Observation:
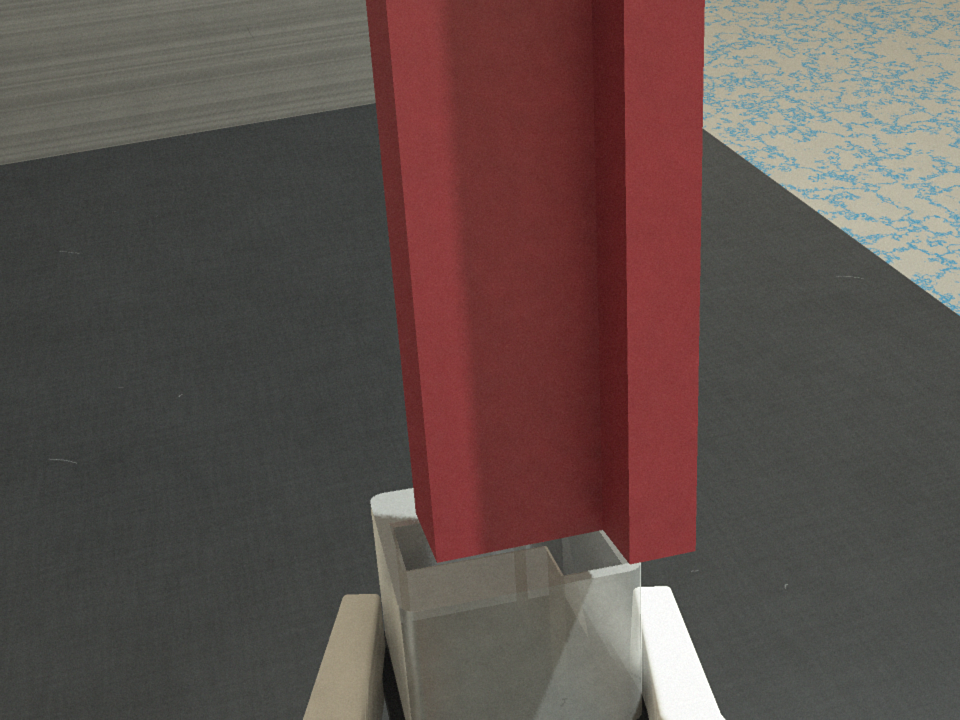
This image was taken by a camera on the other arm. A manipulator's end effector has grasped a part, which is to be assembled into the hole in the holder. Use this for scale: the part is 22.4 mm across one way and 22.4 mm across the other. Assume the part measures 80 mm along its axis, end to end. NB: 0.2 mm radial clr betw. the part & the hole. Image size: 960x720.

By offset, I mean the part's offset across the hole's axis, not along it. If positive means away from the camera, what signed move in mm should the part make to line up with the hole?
+16 mm
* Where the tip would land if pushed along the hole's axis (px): [542, 605]
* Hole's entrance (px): [495, 528]
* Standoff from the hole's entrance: 10 mm
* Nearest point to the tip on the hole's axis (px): [490, 447]
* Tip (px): [537, 515]
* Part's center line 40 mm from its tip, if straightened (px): [517, 92]
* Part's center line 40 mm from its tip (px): [517, 92]
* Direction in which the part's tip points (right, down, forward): [0.06, 0.93, 0.35]
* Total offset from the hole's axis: 16 mm
